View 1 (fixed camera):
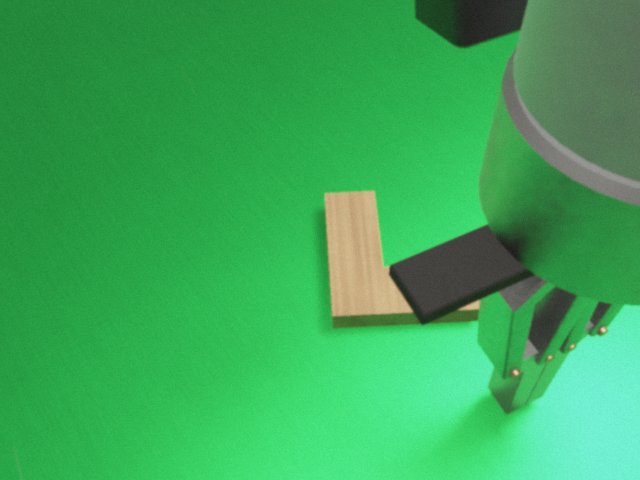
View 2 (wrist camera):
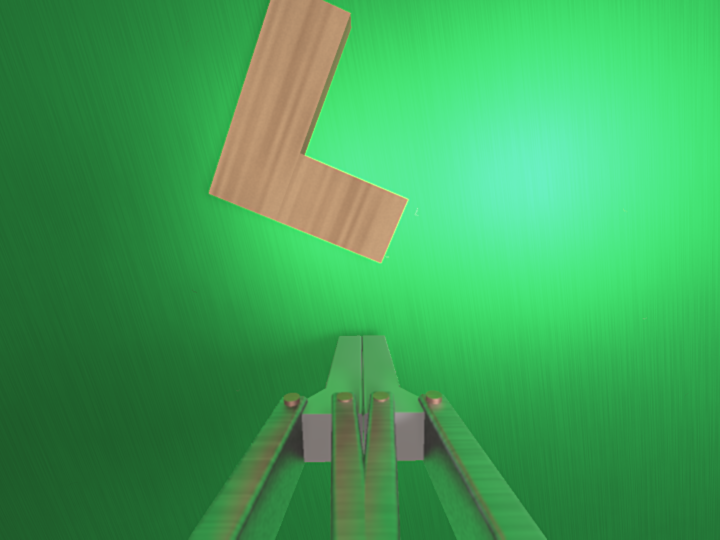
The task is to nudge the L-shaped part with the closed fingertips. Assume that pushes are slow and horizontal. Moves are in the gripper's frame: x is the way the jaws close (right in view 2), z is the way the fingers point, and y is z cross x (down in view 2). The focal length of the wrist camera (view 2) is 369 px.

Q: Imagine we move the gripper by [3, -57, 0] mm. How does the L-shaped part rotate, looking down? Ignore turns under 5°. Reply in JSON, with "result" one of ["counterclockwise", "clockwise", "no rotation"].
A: {"result": "counterclockwise"}
